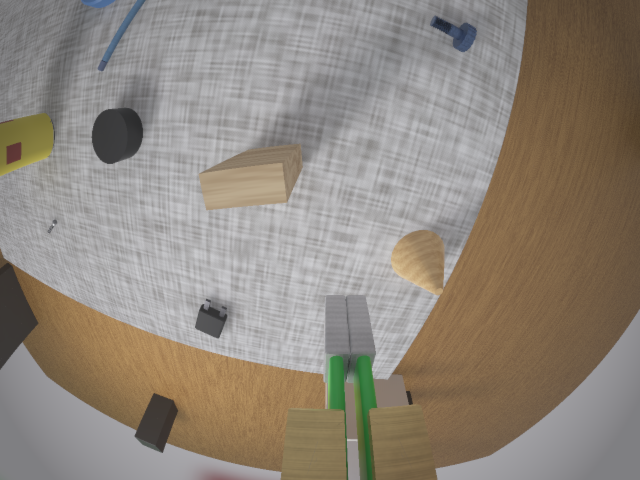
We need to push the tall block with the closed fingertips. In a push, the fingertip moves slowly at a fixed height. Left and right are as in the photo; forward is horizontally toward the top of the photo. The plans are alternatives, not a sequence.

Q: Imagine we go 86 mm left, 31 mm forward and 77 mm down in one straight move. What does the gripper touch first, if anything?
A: The tall block

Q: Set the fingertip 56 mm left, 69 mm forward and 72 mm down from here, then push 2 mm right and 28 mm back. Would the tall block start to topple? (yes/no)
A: yes

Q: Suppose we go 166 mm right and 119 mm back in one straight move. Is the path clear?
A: Yes

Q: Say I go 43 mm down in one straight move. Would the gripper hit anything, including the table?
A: No
